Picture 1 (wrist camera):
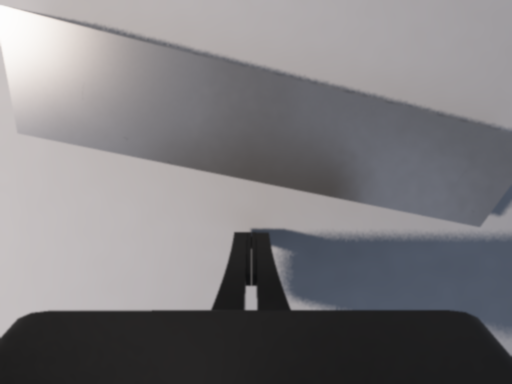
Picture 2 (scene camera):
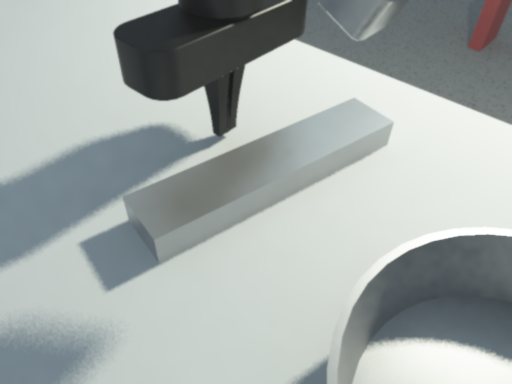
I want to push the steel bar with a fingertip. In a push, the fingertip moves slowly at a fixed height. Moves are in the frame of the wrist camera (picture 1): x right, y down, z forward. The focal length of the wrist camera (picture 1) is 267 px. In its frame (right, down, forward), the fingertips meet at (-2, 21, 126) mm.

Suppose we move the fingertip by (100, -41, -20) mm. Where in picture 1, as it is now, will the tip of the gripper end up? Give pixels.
(501, 142)

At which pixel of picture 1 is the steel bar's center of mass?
(282, 130)

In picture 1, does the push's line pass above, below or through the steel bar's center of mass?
Below it

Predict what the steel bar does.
It slides, and turns counterclockwise by about 15° (seen from above).
